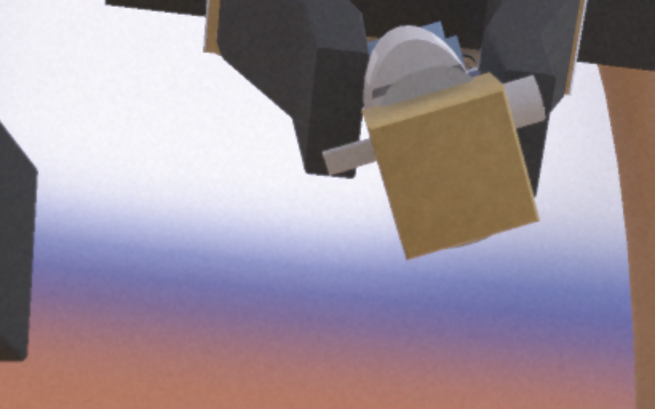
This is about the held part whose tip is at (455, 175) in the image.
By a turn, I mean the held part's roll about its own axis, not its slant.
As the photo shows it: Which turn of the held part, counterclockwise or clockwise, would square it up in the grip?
Clockwise

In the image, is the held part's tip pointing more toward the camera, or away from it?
Toward

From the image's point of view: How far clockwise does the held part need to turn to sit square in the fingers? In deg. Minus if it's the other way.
23

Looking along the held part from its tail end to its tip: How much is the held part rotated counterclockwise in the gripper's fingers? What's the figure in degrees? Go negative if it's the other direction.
-23
